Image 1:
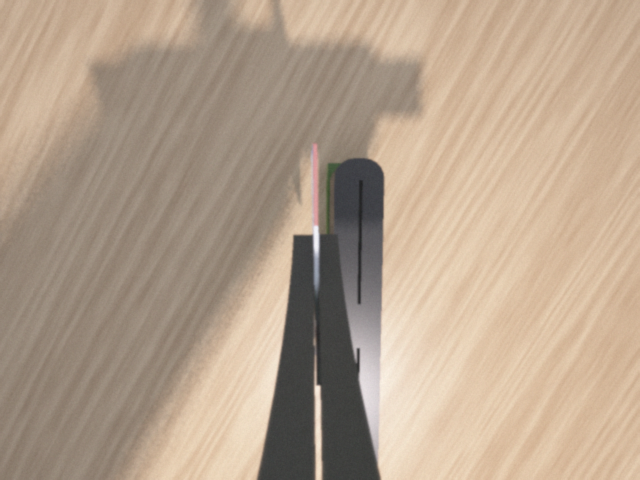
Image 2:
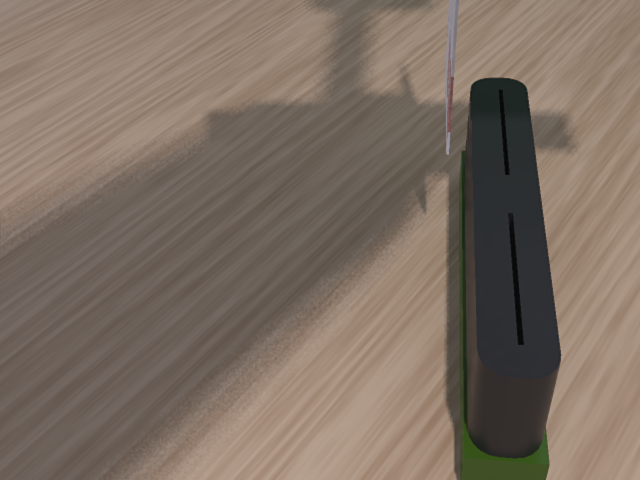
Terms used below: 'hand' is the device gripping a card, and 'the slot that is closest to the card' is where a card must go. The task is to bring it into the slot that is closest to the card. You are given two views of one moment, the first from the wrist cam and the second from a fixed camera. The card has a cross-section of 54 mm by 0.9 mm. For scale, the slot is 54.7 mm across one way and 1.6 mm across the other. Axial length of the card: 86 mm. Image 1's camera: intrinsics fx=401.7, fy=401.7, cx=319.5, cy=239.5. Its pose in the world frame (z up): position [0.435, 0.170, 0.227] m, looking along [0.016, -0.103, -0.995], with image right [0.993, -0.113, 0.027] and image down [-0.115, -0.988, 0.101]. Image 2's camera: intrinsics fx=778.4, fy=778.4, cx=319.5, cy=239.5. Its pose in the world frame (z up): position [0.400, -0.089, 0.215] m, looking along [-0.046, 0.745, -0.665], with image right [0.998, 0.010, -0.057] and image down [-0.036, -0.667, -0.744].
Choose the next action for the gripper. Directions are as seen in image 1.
Tilt the card's rear end 4 degrees up in the image, pivoting on its tip. Shift the card 2.04 cm right and 1.02 cm down in the image. Then slide it straight in.
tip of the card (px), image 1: (313, 220)
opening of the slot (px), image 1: (360, 243)
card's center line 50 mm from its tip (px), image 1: (314, 241)
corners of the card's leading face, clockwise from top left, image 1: (311, 158), (313, 158), (315, 278), (312, 278)
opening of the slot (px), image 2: (503, 129)
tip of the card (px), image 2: (447, 107)
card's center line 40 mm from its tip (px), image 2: (452, 10)
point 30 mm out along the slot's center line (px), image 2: (512, 54)
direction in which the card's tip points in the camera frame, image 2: [0.07, 0.69, 0.72]
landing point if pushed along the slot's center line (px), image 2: (446, 112)
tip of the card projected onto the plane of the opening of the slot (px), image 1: (313, 219)
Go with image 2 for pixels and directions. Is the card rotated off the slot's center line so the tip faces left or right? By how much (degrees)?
0 degrees
